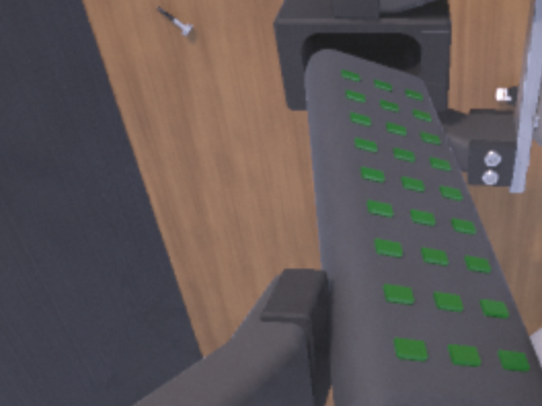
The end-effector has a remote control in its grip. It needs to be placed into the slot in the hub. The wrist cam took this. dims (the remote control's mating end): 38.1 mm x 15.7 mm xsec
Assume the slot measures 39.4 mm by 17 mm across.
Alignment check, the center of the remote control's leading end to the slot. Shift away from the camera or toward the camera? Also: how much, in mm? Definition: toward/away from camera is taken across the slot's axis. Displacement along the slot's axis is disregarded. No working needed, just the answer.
1.5 mm toward
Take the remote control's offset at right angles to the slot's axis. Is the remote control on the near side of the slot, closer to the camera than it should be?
No
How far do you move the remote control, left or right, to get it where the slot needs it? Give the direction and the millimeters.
2.5 mm left
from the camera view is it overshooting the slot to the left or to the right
to the right
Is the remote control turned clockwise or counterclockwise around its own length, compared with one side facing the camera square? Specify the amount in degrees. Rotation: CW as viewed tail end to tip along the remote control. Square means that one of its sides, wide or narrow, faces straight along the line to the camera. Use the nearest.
32 degrees clockwise
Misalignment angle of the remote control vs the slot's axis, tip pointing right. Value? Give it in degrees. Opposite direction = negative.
-10
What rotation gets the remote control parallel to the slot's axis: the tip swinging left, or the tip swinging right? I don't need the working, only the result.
right
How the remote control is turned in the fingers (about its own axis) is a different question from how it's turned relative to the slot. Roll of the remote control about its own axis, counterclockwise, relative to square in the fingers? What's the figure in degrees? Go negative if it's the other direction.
-22
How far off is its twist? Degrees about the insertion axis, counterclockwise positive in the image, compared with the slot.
-22
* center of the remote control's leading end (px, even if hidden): [366, 84]
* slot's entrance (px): [362, 59]
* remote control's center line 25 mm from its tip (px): [377, 124]
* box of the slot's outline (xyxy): [301, 32, 422, 84]
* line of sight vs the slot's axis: 24 degrees
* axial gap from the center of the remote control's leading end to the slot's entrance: 14.0 mm
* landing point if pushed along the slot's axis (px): [369, 65]
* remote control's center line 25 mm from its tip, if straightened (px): [361, 125]
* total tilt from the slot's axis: 10 degrees
